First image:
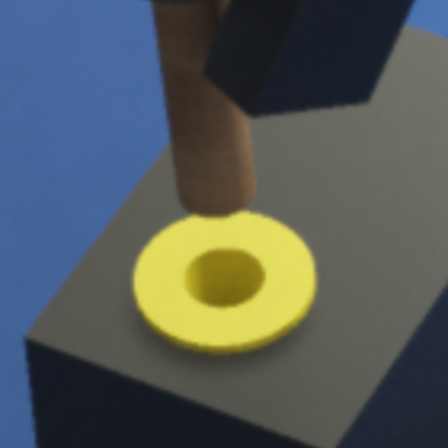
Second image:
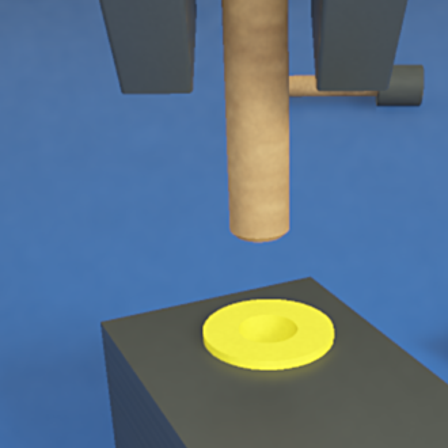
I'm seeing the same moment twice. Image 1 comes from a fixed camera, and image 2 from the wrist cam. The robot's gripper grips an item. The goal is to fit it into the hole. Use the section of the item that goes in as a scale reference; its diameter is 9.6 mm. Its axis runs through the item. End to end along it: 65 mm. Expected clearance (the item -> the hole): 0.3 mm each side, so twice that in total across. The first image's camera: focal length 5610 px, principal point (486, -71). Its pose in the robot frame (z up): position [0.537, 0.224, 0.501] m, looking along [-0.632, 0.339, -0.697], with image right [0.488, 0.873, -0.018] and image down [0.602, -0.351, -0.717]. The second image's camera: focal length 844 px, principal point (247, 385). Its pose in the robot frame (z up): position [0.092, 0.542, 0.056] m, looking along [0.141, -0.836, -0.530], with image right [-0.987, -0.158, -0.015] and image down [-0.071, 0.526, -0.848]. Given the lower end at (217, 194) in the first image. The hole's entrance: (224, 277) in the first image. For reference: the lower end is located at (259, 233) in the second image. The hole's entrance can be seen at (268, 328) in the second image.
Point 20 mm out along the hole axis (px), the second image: (268, 217)
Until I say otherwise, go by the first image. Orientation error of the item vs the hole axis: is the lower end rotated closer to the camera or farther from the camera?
Farther
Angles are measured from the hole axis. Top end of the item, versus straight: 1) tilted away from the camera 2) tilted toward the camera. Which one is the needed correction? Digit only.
1
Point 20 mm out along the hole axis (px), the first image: (215, 166)
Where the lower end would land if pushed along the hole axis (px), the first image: (224, 287)
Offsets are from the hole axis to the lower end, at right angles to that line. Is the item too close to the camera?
Yes.
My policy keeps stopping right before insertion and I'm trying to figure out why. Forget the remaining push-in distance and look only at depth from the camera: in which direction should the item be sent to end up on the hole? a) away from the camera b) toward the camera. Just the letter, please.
a
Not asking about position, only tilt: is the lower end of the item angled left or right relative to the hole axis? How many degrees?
Right, 2°
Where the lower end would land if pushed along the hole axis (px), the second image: (260, 325)
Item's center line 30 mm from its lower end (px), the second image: (255, 34)
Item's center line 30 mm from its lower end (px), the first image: (195, 27)
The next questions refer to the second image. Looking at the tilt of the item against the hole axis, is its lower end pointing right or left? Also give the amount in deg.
Right, 1°
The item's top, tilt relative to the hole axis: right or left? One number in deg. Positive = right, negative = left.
-1
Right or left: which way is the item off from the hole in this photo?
It's off to the left.
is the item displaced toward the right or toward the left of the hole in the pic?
toward the left
